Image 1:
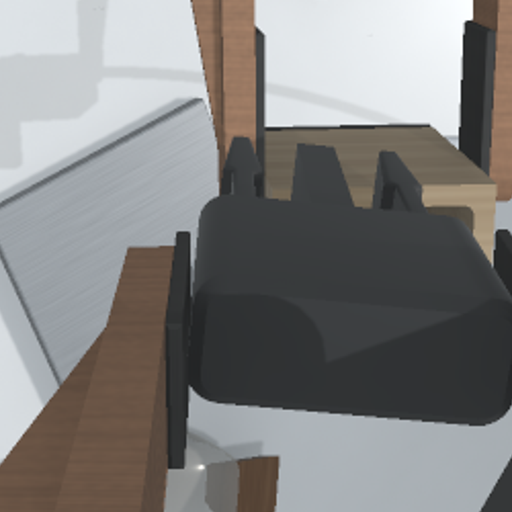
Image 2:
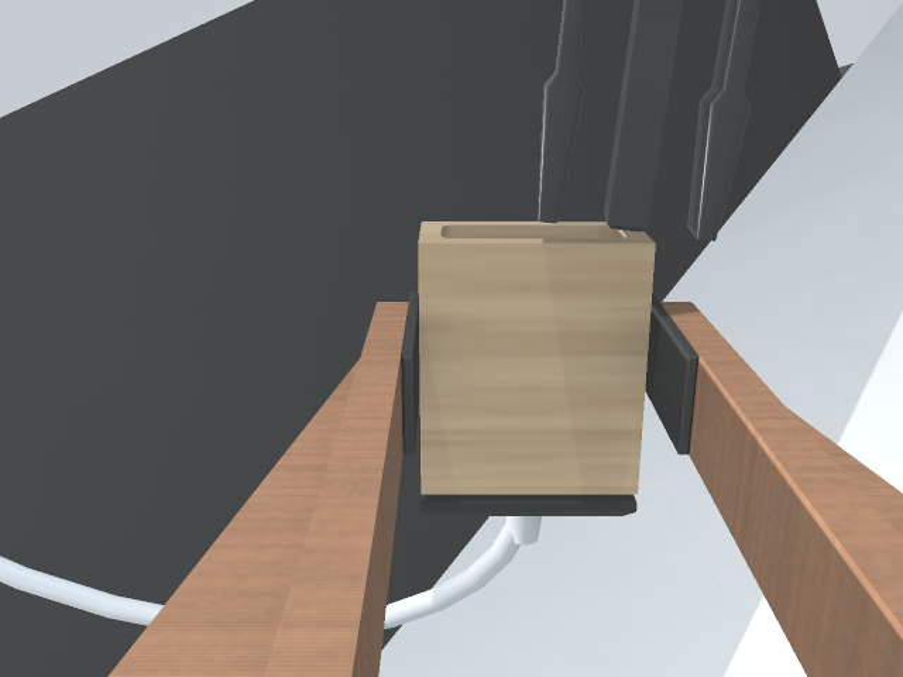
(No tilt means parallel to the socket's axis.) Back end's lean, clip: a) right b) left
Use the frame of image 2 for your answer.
a
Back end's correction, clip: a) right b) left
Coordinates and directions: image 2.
b
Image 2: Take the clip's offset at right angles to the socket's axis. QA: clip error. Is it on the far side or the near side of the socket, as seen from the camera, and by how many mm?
Near side, 7 mm
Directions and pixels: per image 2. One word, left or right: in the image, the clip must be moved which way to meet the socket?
left
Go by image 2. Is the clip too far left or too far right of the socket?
right
